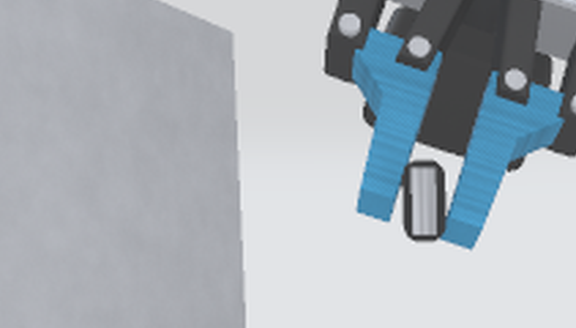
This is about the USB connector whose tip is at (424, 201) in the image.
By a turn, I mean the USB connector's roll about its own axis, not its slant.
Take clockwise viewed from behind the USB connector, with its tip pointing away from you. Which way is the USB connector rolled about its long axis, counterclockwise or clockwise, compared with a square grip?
clockwise
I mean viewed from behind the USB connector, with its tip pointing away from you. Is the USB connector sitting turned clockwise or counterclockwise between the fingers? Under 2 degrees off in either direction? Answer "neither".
clockwise
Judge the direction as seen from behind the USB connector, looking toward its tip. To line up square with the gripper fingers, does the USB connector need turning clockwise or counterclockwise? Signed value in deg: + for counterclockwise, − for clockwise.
19
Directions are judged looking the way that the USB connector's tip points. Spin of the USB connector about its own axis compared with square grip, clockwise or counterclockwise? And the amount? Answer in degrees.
clockwise, 19 degrees
